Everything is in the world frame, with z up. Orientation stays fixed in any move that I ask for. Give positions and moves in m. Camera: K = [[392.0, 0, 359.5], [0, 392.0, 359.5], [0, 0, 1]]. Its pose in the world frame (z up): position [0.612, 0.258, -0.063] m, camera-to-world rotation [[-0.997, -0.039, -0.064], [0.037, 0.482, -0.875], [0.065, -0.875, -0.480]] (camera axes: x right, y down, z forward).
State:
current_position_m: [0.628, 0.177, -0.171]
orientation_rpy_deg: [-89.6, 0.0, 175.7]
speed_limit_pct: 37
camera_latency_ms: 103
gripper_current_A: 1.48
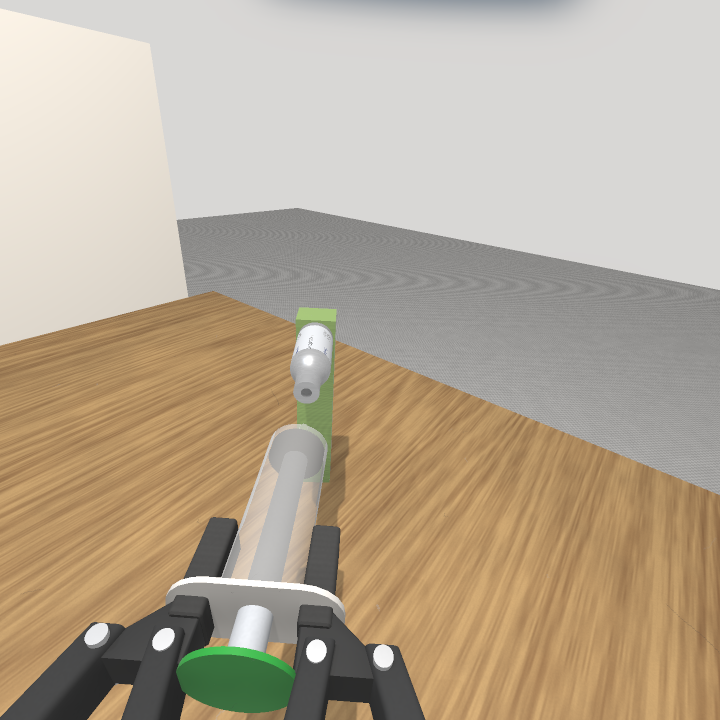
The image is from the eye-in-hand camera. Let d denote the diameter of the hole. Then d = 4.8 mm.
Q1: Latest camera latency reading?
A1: 103 ms
